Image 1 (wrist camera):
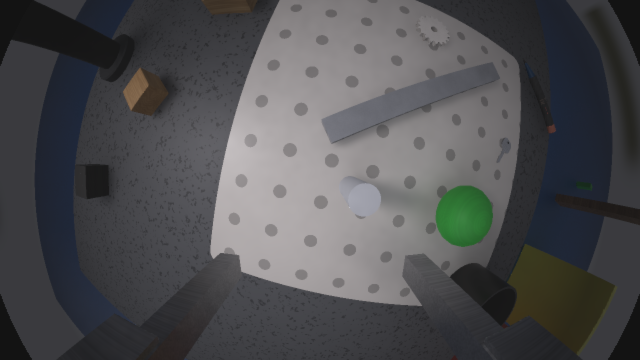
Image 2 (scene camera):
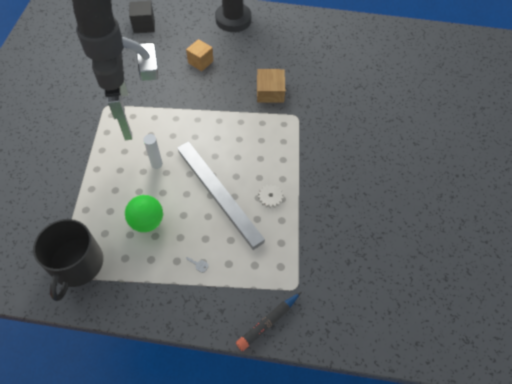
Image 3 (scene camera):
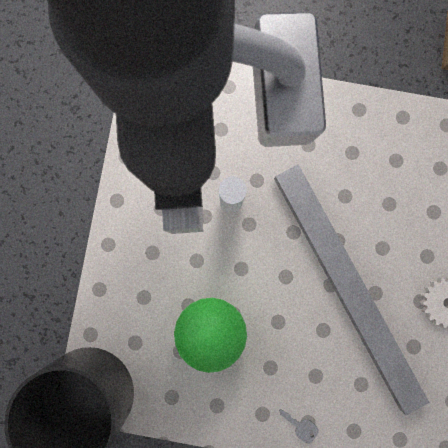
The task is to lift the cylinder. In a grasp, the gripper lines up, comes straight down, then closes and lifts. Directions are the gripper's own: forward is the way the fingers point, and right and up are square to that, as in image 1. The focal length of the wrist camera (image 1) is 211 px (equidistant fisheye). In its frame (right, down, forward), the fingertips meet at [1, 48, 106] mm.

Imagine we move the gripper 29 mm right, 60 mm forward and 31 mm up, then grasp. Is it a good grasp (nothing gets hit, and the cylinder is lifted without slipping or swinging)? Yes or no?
Yes

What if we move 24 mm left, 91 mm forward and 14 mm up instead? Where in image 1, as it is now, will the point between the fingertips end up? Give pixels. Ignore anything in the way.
[296, 208]

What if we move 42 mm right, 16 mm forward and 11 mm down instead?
[387, 269]

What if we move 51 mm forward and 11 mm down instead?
[322, 250]

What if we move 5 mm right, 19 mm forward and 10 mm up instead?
[329, 240]
